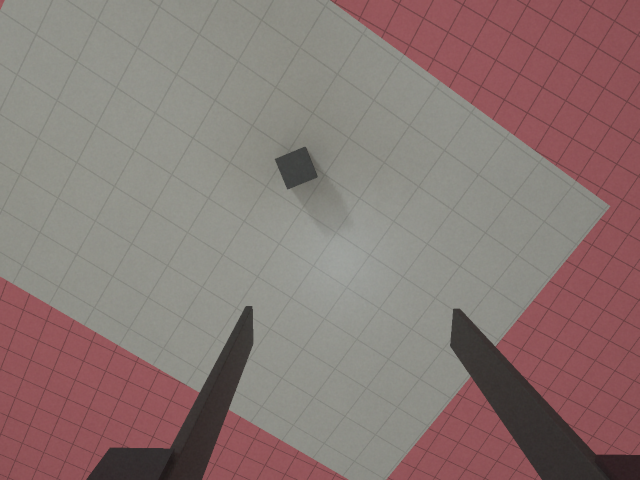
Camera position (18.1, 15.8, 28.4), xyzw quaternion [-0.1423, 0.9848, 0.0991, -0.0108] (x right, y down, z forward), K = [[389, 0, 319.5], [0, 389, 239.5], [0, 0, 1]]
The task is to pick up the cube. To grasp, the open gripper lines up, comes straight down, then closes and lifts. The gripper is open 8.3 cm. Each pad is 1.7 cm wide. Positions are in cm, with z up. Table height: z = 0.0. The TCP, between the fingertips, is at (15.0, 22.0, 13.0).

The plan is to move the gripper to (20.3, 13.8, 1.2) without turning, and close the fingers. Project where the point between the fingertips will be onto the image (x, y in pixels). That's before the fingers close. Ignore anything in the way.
(299, 122)

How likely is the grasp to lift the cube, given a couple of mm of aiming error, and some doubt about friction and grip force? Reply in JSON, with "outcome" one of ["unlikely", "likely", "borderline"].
{"outcome": "unlikely"}

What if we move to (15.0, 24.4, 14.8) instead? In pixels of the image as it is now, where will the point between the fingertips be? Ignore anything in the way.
(337, 399)

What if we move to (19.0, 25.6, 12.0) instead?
(244, 363)
